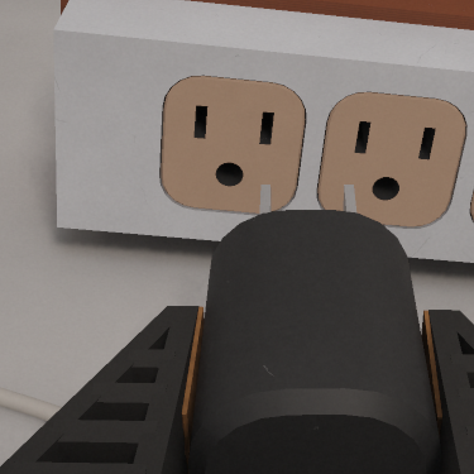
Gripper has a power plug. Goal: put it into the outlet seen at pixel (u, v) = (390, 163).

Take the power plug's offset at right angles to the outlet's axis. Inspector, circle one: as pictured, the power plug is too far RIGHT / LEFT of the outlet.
Left

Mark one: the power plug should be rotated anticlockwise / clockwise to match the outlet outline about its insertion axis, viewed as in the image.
clockwise

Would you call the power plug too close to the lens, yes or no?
Yes
